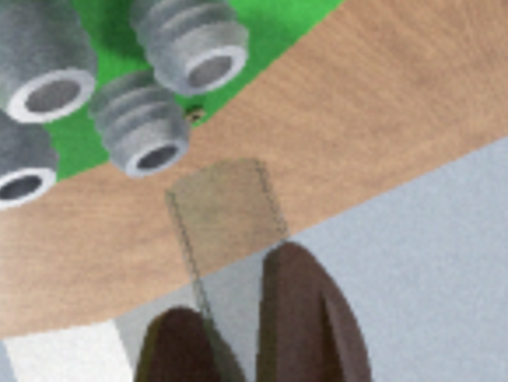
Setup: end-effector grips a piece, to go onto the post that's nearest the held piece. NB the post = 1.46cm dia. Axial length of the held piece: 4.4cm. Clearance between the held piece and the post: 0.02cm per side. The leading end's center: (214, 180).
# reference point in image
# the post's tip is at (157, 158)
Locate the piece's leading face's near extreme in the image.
(208, 164)
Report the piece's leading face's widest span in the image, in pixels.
107 px
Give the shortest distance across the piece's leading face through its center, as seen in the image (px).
31 px
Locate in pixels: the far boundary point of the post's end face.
(163, 169)
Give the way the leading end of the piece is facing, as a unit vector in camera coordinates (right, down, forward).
[-0.31, -0.92, 0.25]
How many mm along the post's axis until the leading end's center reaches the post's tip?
7.2 mm
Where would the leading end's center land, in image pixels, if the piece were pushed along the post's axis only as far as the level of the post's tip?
(196, 143)
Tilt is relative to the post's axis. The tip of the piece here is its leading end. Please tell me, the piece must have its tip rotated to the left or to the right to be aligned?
To the left.
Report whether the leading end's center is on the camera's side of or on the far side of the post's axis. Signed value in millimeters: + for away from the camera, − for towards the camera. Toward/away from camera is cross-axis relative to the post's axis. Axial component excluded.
1.4
